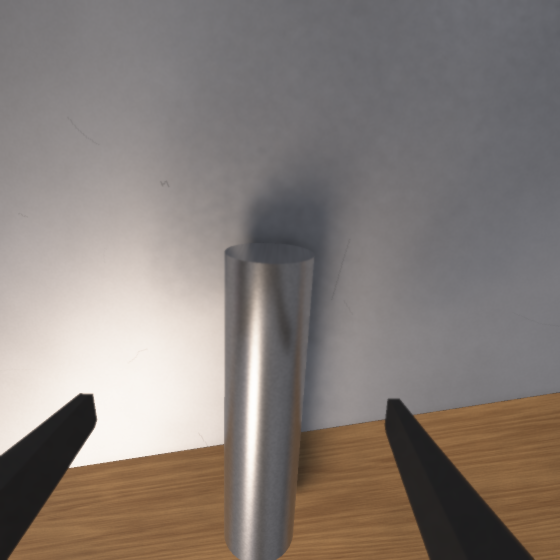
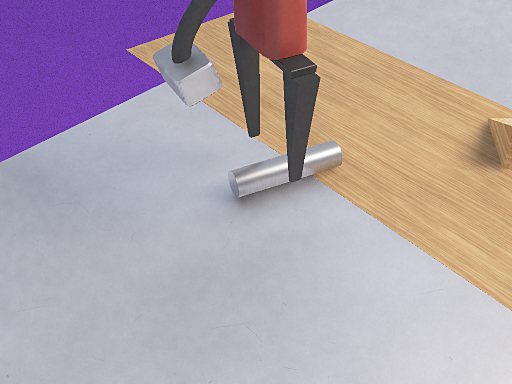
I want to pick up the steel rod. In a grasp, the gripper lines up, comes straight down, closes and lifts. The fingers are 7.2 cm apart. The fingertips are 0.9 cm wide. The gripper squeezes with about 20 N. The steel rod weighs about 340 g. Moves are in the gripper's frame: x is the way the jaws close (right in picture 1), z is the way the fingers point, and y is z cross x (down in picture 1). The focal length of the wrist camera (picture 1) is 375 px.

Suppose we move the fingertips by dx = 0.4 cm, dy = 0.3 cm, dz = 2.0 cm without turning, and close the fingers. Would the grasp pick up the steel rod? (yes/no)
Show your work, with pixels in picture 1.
Open fingertips: [141, 374] and [379, 378]
Their height above the table: 1.1 cm
Way in: clear.
The fingers overlap it by 1.3 cm from their tips.
Width at the pads: 2.3 cm
Once gripped, the pads press on it head-on.
Weight: about 340 g
Center of mass: [263, 408], 1.0 cm horizontally from the middle of where it's gripped
The pads can hold that.
Answer: yes
